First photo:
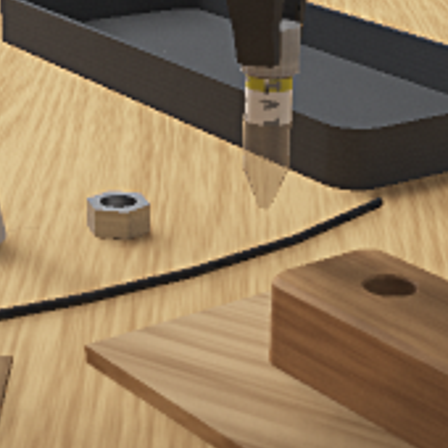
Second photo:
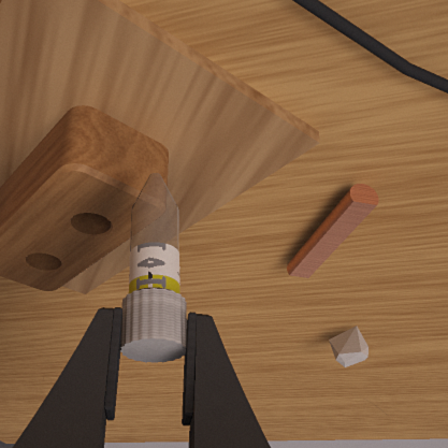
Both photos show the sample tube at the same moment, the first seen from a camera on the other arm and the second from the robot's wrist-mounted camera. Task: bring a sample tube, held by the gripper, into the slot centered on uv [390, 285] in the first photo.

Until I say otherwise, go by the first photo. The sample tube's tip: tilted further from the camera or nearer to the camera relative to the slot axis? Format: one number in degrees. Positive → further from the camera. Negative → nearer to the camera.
-2
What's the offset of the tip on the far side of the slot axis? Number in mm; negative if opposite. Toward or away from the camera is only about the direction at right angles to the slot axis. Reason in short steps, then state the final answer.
The first photo: tip at [264, 207], slot at [390, 285]
The second photo: tip at [155, 176], slot at [90, 225]
Let g be the gap along the axis, d the offset away from the first photo's camera, and s the offset to the right in the first photo
s ≈ -29.6 mm
In the first photo it looks 16.3 mm out along the axis: 0.92 g + 0.39 d + 0.02 s = 16.3
In the second photo it looks 13.6 mm across the axis (right is positive): 0.94 d + 0.34 s = 13.6
Solving: g = 7.7 mm, d = 25.2 mm
Answer: 25.2
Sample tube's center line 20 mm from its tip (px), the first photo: [267, 125]
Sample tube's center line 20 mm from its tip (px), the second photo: [154, 249]
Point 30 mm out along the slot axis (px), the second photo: [79, 319]
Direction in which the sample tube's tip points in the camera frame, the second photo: [0.02, -0.89, 0.45]
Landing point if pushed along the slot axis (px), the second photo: [156, 150]
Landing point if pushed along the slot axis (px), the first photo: [263, 237]
